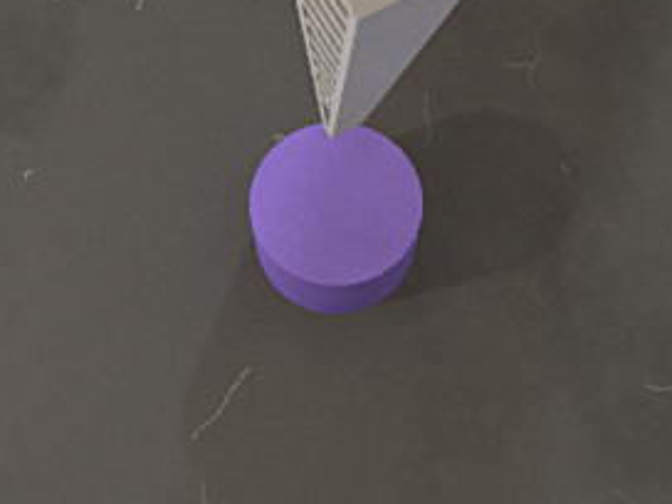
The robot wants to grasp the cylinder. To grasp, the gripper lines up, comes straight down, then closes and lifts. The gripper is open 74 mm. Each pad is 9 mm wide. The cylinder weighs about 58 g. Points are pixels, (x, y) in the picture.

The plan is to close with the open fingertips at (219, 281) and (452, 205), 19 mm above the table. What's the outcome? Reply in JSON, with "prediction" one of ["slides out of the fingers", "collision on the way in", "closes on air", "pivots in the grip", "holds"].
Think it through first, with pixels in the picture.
Way in: clear.
The fingers overlap it by 13 mm from their tips.
Width at the pads: 49 mm
Once gripped, the pads press on it about 5° from head-on.
Weight: about 58 g
Center of mass: (336, 219), 8 mm horizontally from the middle of where it's gripped
The pads can hold that.
Answer: {"prediction": "holds"}
